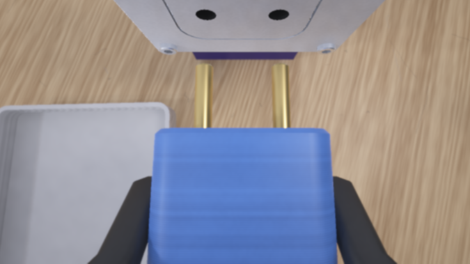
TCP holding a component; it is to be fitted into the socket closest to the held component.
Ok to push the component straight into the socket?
Yes. It's lined up and straight, so guide it straight in.

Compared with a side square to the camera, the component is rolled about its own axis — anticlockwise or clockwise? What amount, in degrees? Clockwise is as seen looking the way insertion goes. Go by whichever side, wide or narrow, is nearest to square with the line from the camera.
0°

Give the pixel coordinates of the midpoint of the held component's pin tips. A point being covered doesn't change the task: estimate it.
[242, 65]

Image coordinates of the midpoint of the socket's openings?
[242, 15]

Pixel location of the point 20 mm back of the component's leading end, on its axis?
[242, 146]

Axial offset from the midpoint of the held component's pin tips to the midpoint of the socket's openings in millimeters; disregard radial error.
14 mm

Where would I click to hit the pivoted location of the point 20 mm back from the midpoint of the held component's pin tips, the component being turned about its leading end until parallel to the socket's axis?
[242, 146]

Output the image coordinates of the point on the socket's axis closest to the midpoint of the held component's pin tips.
[242, 65]
